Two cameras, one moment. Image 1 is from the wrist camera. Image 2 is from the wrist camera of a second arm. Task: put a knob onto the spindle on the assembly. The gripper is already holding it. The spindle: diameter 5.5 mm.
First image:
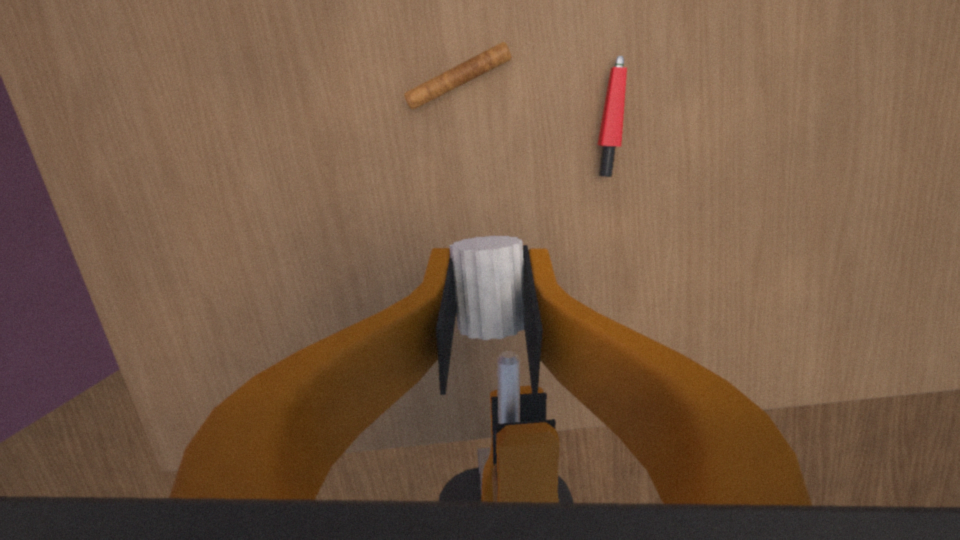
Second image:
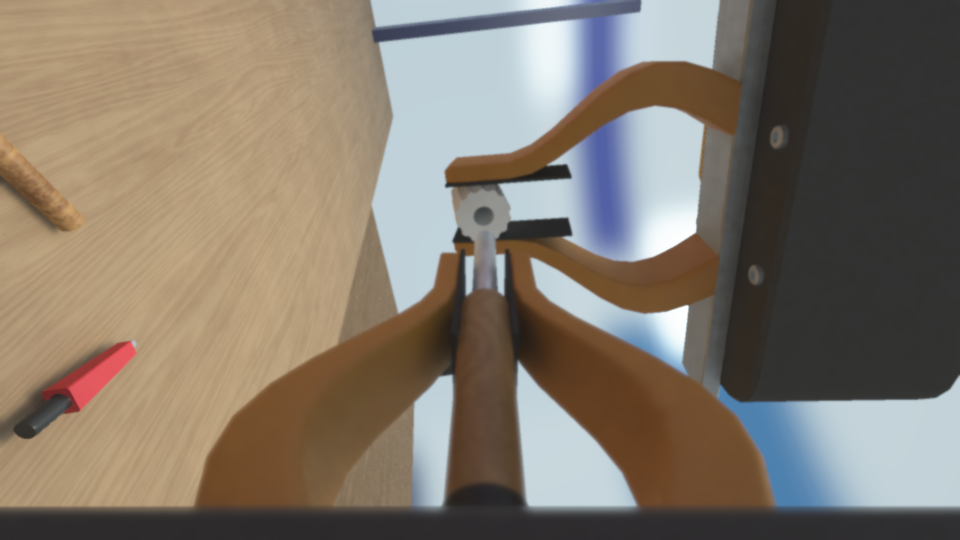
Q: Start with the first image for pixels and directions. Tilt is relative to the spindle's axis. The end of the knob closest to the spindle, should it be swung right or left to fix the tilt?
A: It should be swung left.
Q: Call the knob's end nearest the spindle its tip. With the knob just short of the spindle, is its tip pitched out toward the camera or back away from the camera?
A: Out toward the camera
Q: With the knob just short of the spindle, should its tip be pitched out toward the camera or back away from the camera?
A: Back away from the camera
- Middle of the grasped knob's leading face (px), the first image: x=492, y=325
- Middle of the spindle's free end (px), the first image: x=508, y=354
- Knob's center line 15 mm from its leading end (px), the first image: x=487, y=262
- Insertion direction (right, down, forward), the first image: [0.03, 0.93, 0.38]
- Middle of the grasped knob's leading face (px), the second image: x=483, y=216
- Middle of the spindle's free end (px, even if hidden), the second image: x=485, y=238
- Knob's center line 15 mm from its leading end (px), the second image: x=477, y=198
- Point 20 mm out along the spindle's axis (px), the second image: x=485, y=213
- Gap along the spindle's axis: 8 mm
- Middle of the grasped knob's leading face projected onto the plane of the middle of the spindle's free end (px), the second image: x=483, y=226
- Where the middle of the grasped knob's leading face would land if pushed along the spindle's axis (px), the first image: x=493, y=354
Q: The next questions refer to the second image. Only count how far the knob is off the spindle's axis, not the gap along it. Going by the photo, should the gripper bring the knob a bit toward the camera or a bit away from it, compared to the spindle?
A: A bit away from the camera, 4 mm.
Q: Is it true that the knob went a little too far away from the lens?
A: No
